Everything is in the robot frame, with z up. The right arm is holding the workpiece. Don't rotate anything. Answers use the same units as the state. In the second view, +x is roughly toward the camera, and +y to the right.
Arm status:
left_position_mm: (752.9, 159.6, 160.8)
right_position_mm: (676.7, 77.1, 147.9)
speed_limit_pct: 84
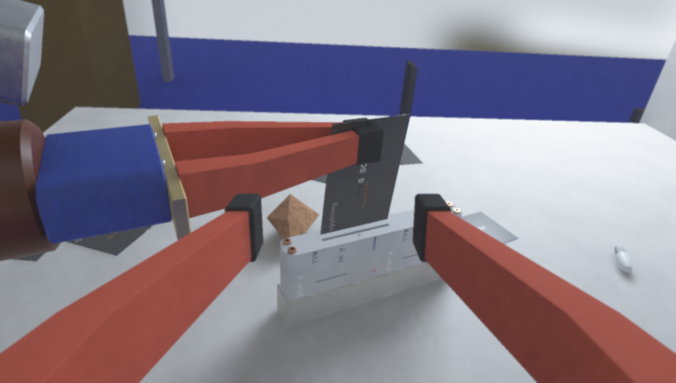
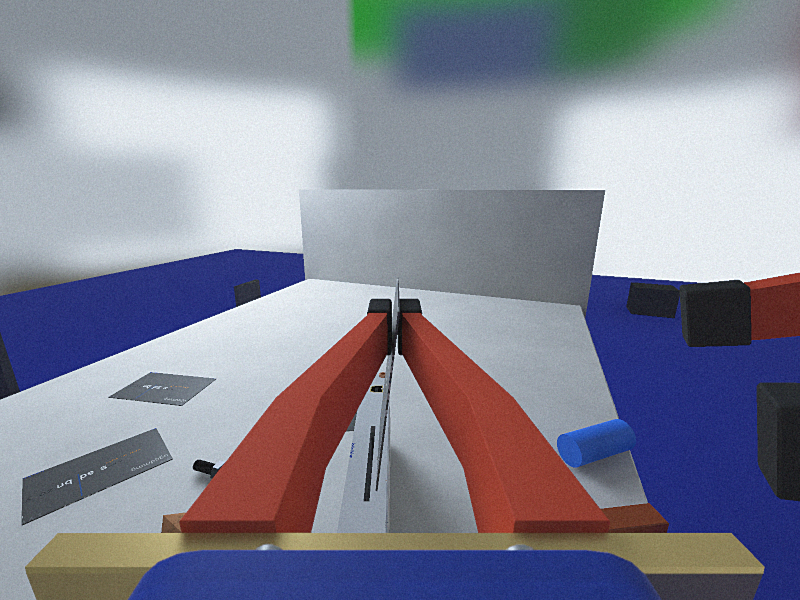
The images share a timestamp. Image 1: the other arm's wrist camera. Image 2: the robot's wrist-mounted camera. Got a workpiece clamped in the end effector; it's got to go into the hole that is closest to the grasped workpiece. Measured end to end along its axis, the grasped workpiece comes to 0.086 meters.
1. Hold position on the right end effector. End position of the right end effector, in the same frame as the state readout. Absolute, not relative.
(676.7, 77.1, 147.9)
